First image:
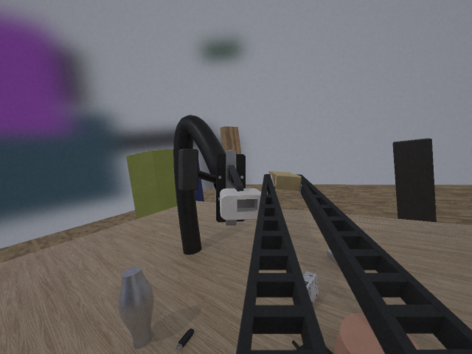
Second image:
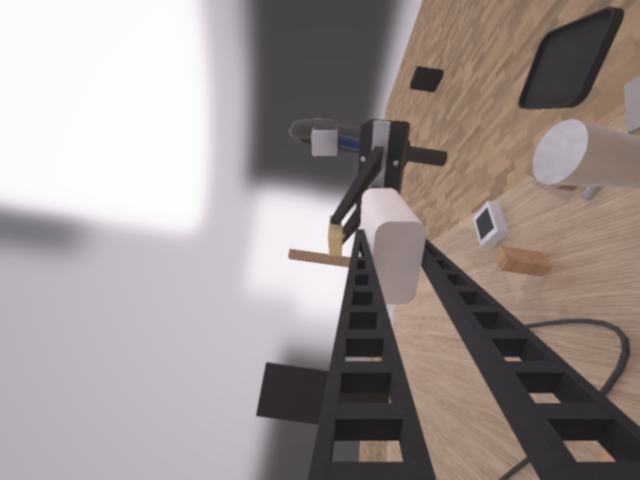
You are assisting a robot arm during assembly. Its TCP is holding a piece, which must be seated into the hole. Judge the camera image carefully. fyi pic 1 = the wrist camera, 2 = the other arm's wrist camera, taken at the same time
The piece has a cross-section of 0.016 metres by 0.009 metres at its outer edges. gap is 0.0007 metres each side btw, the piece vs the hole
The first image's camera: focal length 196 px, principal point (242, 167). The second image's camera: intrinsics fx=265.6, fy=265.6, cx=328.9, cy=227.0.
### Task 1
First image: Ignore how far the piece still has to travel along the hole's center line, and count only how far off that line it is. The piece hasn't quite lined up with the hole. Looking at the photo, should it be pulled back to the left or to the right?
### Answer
It should be pulled back to the left.
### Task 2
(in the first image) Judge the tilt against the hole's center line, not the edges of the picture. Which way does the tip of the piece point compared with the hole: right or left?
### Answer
Right
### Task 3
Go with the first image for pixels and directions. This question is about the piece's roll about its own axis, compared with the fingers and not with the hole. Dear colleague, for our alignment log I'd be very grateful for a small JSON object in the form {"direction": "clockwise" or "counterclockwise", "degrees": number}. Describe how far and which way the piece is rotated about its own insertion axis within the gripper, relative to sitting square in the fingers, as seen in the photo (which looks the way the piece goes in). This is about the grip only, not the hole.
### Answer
{"direction": "clockwise", "degrees": 4}
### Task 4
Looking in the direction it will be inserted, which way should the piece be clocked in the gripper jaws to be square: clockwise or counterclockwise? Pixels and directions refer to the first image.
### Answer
Counterclockwise
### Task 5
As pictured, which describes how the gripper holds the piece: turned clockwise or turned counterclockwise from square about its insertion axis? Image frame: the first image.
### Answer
It's held turned clockwise from square.
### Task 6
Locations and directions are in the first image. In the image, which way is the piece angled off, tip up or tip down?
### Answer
Tip up
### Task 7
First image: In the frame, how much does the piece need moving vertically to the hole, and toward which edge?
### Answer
23.7 mm, toward the bottom edge
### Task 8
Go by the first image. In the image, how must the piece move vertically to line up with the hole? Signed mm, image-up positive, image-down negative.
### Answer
-23.7 mm
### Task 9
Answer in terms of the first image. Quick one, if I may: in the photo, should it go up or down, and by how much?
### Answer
Down, 23.7 mm
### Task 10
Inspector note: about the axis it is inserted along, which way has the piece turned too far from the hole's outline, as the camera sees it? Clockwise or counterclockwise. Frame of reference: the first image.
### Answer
clockwise
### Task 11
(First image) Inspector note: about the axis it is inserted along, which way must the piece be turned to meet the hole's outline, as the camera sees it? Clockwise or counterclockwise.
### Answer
counterclockwise
